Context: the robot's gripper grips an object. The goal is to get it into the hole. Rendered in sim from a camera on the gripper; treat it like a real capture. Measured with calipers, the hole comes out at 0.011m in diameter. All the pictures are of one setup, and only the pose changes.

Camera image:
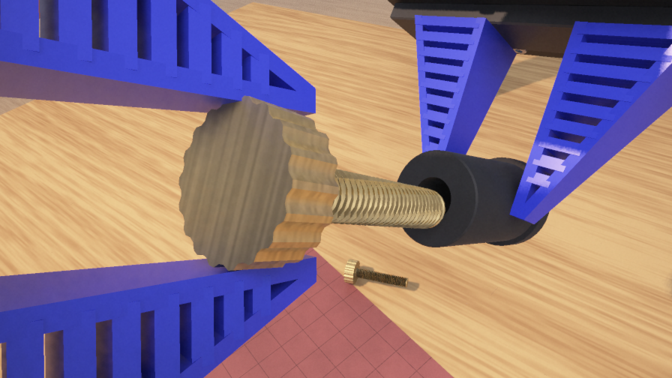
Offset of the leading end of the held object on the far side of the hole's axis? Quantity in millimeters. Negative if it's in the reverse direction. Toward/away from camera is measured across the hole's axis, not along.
-0.4

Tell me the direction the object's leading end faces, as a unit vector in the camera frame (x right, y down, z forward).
[0.60, 0.09, 0.80]

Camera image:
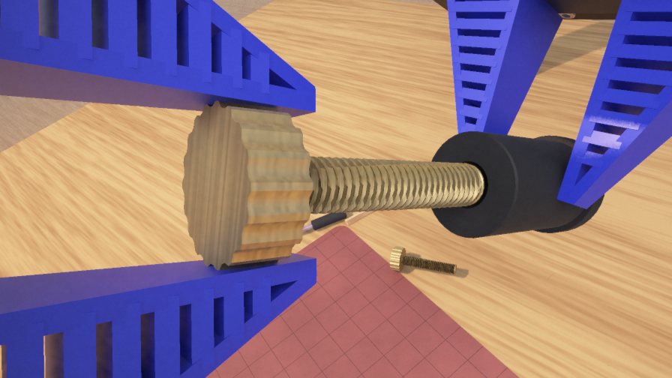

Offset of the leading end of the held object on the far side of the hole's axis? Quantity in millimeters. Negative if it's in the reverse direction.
0.0

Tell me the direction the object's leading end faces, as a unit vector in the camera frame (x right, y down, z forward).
[0.77, -0.01, 0.63]

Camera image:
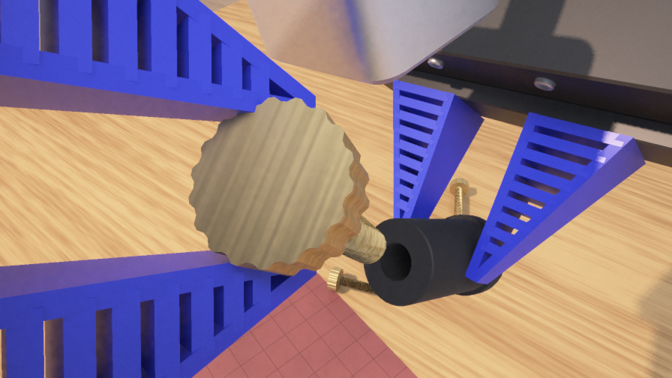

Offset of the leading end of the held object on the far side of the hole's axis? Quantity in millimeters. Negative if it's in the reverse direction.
-1.1

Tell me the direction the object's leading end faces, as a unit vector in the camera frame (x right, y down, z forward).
[0.27, 0.26, 0.93]

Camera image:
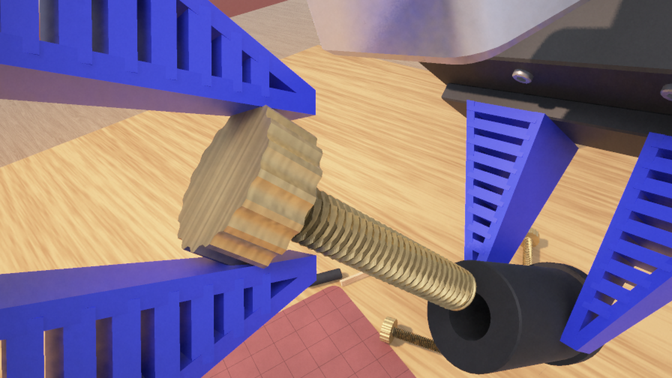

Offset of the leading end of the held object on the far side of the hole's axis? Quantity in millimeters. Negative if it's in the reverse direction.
0.5

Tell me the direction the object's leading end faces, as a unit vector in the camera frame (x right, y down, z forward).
[0.71, 0.40, 0.57]

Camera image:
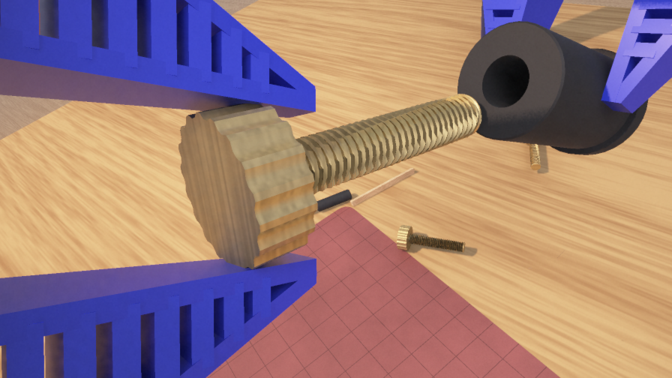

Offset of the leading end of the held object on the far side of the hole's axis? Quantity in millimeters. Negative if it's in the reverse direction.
6.8

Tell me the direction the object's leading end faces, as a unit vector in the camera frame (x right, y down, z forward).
[0.75, -0.29, 0.59]

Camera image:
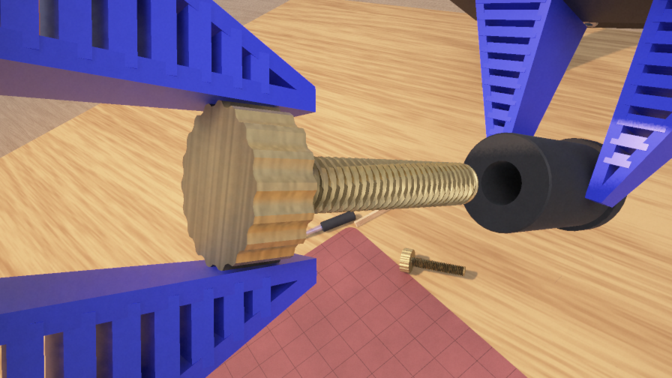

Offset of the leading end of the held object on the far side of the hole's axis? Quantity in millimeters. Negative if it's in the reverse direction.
3.1

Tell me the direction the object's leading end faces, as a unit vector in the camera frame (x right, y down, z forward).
[0.75, -0.02, 0.66]

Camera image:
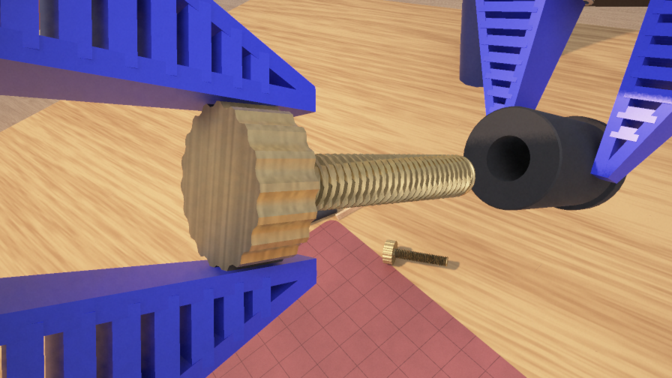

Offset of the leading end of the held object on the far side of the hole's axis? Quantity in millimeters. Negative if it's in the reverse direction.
6.9

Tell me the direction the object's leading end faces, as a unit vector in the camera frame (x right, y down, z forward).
[0.74, -0.05, 0.67]

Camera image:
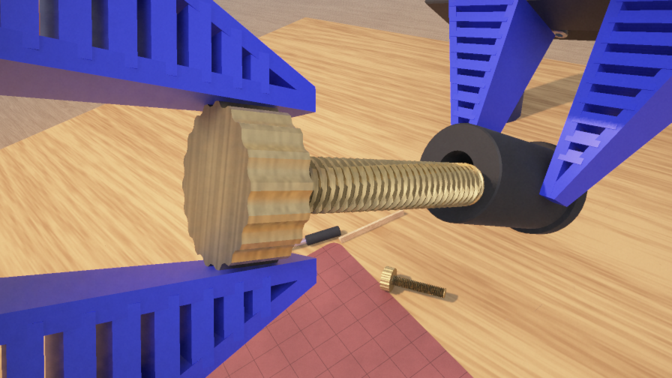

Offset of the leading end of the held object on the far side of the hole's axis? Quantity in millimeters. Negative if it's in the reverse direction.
-5.9

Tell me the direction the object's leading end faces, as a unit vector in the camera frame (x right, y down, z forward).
[0.77, -0.01, 0.63]
